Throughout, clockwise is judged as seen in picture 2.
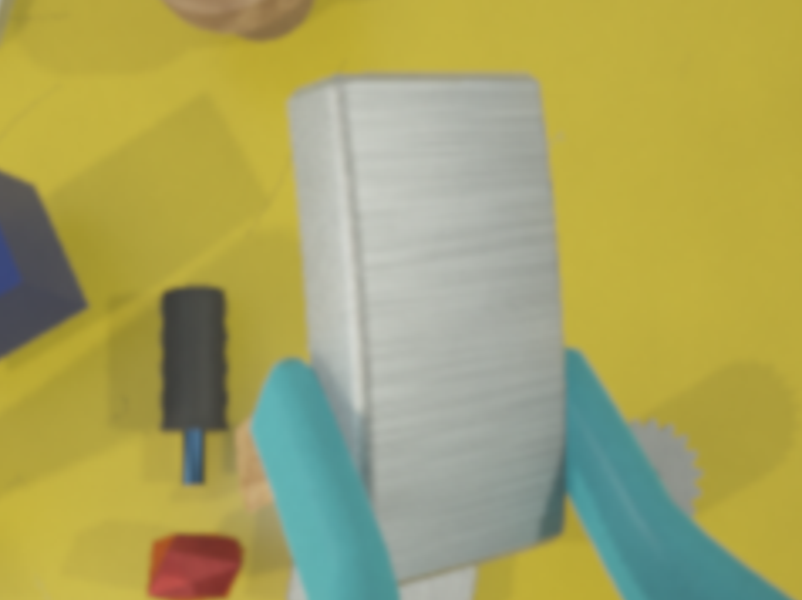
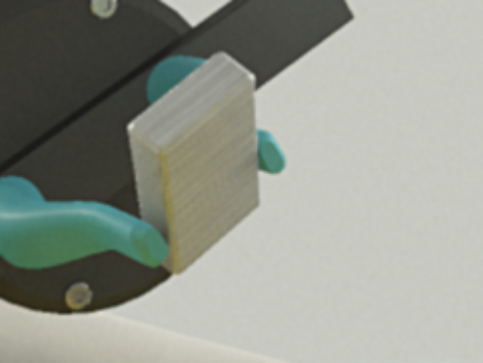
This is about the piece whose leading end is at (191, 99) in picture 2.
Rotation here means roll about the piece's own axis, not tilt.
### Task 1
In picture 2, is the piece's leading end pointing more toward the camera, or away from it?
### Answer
toward
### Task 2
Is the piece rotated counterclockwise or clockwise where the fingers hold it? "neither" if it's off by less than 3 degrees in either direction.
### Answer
counterclockwise
